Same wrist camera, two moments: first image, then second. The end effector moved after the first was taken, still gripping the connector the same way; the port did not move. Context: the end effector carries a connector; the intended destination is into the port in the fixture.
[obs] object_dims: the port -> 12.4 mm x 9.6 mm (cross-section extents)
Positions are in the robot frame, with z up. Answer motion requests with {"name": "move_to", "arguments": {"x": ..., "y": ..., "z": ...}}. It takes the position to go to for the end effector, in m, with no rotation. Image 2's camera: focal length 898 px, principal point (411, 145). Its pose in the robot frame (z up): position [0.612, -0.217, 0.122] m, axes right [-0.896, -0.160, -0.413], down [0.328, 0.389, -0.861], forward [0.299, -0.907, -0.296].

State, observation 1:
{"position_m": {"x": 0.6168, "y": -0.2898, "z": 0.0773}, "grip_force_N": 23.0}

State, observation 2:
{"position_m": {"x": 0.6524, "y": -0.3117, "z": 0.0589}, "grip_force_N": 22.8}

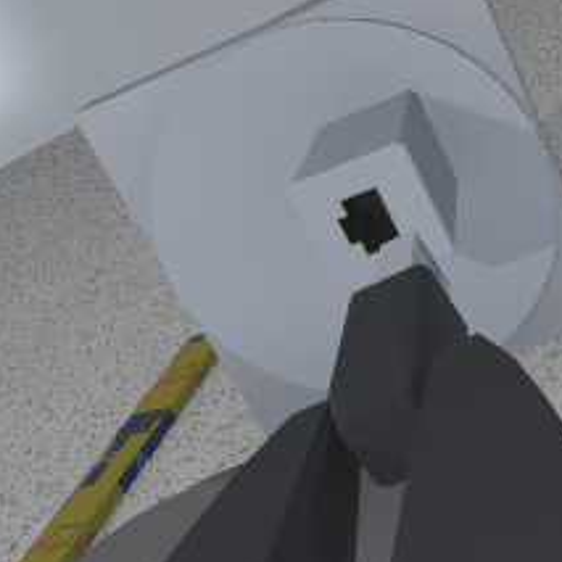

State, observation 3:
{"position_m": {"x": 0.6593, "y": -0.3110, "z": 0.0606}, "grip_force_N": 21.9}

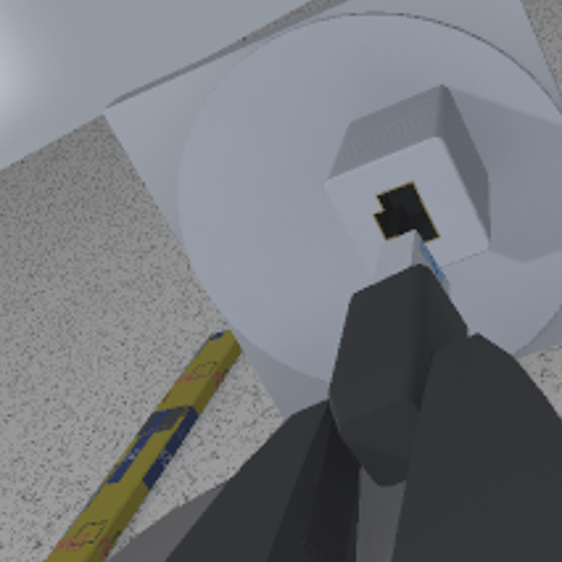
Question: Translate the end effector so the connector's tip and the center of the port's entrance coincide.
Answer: {"name": "move_to", "arguments": {"x": 0.6652, "y": -0.3335, "z": 0.0597}}
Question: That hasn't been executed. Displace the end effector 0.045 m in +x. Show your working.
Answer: Now at {"x": 0.6593, "y": -0.3110, "z": 0.0606}
Move by {"x": 0.0450, "y": 0.0000, "z": 0.0000}
x: 0.6593 + 0.0450 = 0.7043
y: -0.3110 + 0.0000 = -0.3110
z: 0.0606 + 0.0000 = 0.0606
Answer: {"name": "move_to", "arguments": {"x": 0.7043, "y": -0.3110, "z": 0.0606}}
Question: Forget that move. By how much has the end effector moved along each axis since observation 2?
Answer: {"x": 0.0069, "y": 0.0007, "z": 0.0017}
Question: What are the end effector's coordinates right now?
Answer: {"x": 0.6593, "y": -0.3110, "z": 0.0606}
